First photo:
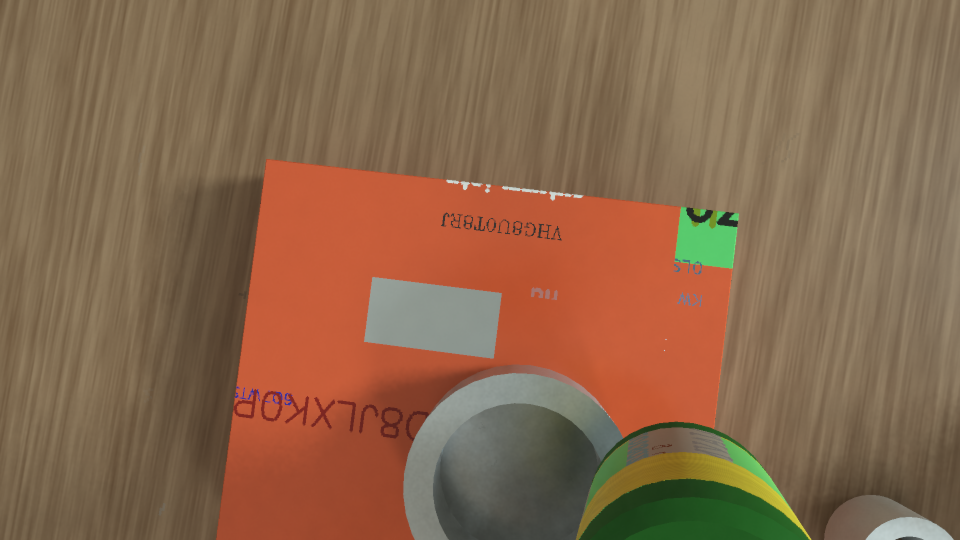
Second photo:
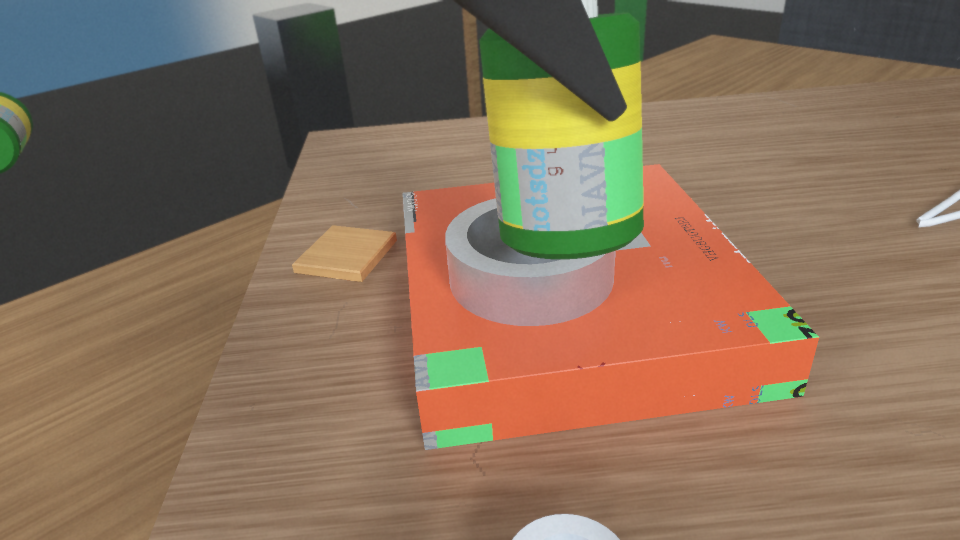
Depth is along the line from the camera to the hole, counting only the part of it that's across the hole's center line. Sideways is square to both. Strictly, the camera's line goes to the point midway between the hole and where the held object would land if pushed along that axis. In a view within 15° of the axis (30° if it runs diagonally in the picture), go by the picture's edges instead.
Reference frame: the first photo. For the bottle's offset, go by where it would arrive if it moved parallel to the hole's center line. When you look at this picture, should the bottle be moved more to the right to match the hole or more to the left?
left

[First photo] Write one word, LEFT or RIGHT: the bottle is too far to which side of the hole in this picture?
RIGHT

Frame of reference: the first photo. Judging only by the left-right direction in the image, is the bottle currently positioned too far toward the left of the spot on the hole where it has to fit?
No

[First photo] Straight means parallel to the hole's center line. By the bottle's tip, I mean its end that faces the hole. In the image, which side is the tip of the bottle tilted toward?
Right

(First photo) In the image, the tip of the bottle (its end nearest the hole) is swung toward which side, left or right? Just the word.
right
